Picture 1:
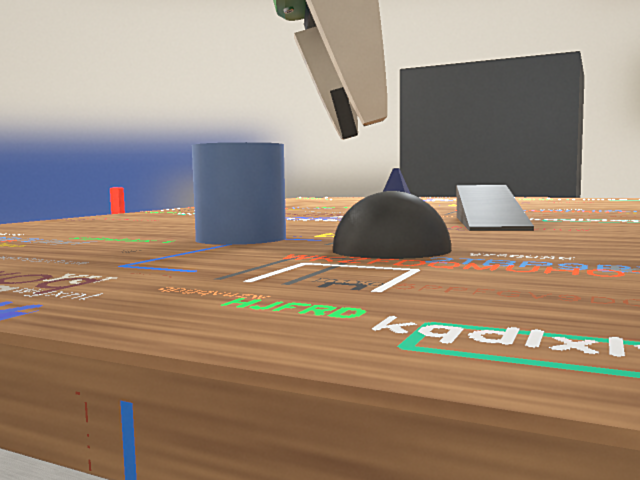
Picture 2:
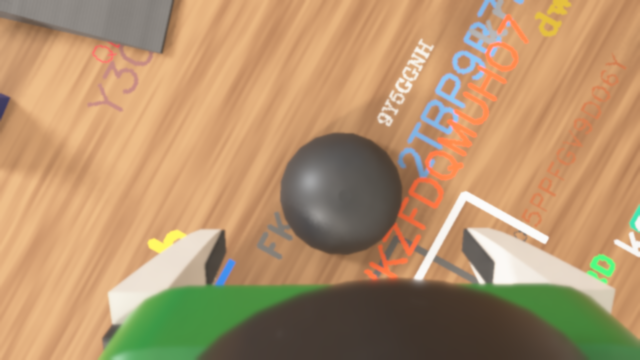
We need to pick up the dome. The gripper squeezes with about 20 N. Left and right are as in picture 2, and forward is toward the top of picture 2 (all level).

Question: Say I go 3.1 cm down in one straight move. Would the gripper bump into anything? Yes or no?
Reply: No
